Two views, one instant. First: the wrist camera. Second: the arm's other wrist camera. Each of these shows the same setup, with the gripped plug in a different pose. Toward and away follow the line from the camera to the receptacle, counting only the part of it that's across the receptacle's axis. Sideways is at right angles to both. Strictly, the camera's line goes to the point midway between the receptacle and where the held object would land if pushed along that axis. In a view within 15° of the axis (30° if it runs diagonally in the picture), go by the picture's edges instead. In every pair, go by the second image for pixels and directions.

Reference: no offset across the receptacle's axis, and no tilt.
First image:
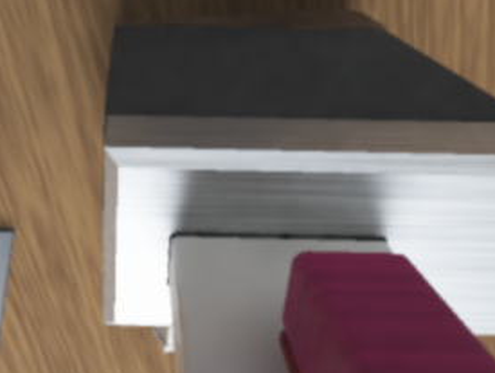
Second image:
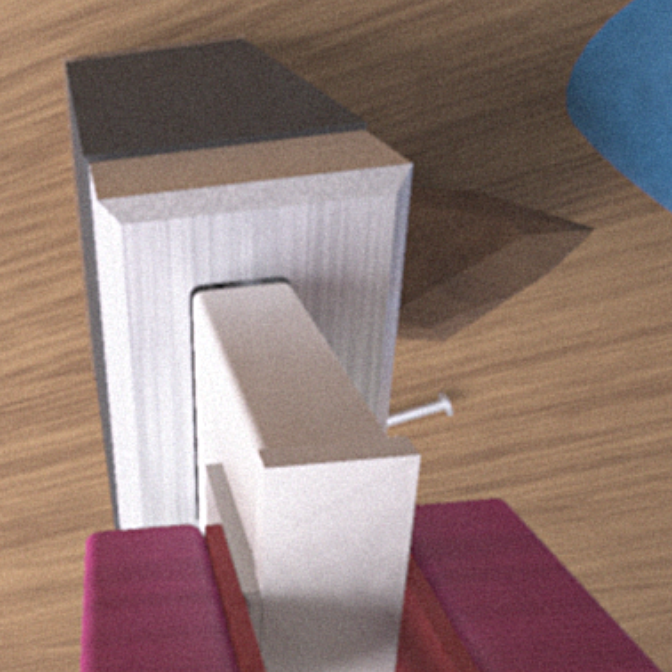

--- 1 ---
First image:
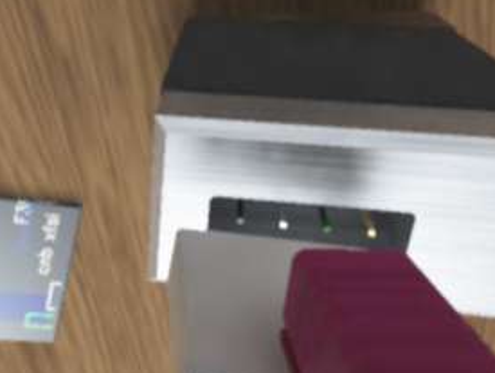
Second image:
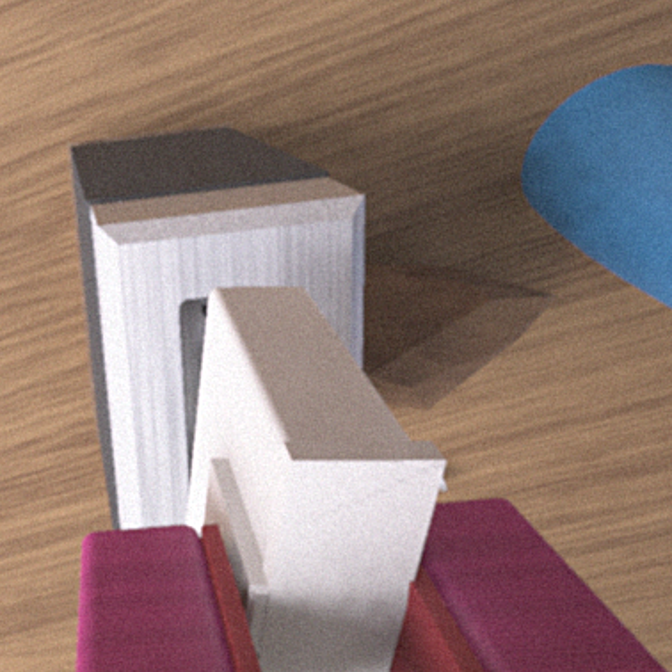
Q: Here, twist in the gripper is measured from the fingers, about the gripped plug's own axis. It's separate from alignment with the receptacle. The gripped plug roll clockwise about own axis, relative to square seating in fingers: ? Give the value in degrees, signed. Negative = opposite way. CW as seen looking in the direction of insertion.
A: 6.2

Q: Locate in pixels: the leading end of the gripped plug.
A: (241, 414)

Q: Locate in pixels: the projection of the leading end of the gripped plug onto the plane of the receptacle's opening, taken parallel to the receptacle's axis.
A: (222, 377)

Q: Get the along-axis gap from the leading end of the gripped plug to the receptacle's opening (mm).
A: 9.3 mm

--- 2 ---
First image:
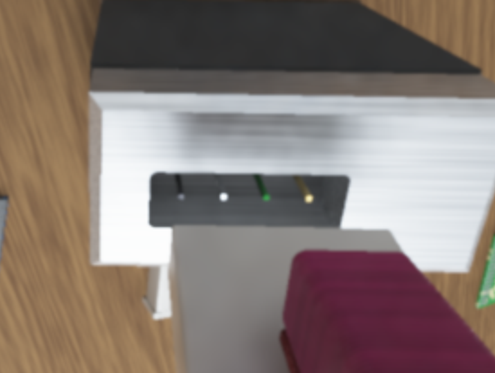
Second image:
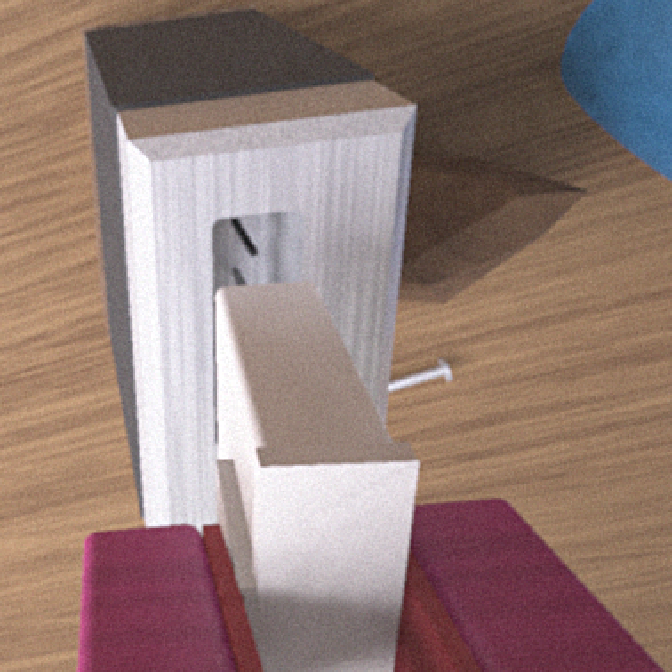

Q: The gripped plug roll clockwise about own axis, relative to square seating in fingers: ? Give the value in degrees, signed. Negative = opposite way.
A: 0.0

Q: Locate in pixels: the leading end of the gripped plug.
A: (263, 411)

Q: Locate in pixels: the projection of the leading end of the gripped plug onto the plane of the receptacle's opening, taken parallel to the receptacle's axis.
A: (239, 357)

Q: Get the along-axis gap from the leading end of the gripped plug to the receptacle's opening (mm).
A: 10.4 mm

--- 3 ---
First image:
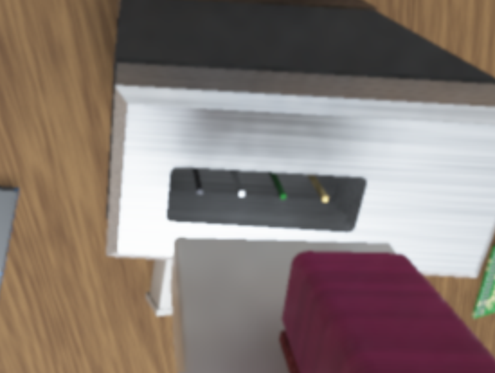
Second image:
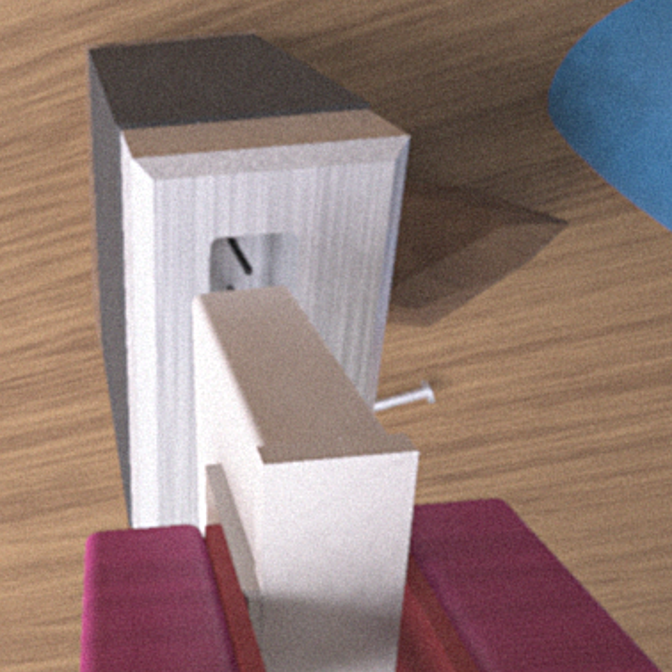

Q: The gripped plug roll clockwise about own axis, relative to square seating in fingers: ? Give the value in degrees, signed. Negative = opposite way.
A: -0.1

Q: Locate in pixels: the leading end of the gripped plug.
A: (241, 417)

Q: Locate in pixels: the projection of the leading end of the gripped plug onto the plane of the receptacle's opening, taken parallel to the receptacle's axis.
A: (217, 356)

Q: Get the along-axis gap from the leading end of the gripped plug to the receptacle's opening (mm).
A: 11.9 mm

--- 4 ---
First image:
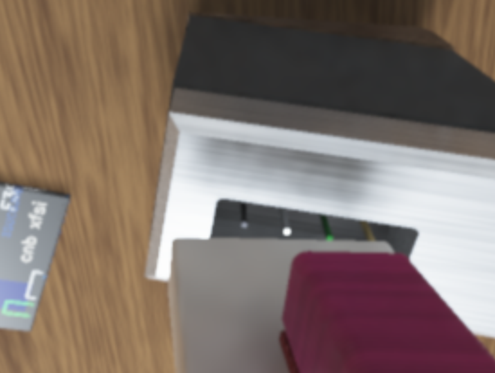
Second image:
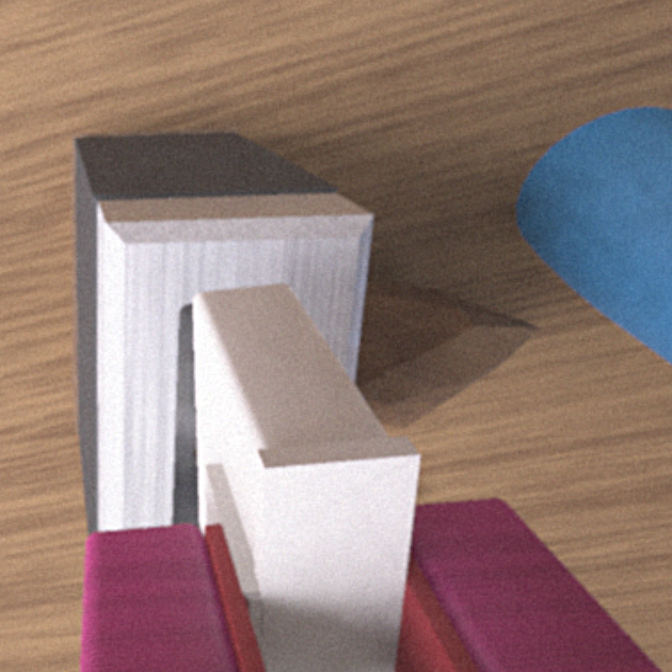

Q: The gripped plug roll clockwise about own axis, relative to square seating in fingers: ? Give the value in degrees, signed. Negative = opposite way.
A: 0.0

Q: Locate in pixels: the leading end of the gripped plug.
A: (241, 414)

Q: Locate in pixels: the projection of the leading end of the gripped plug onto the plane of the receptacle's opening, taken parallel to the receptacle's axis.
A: (222, 377)

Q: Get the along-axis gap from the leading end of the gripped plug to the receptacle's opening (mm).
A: 9.0 mm

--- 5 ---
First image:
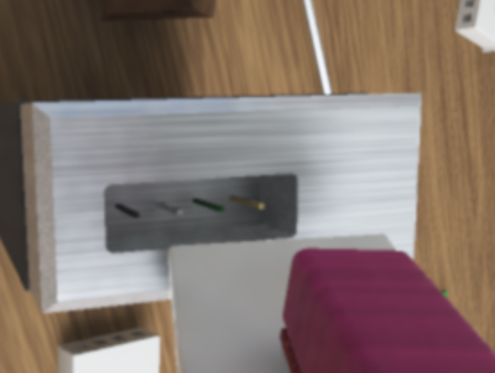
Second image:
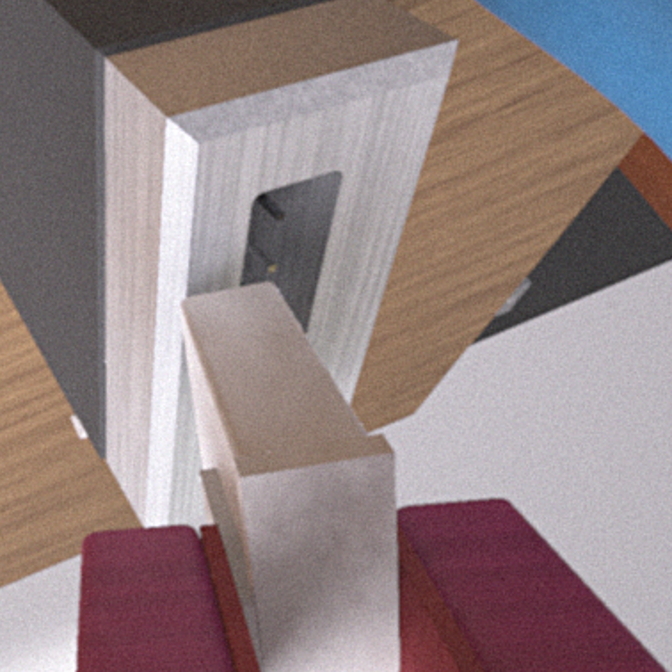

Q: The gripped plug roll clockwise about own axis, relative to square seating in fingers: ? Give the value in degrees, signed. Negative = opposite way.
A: -5.5

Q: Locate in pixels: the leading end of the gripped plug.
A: (240, 414)

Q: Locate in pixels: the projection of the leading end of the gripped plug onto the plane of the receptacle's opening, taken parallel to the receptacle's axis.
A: (209, 372)

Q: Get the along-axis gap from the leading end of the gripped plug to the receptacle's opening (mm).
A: 6.1 mm
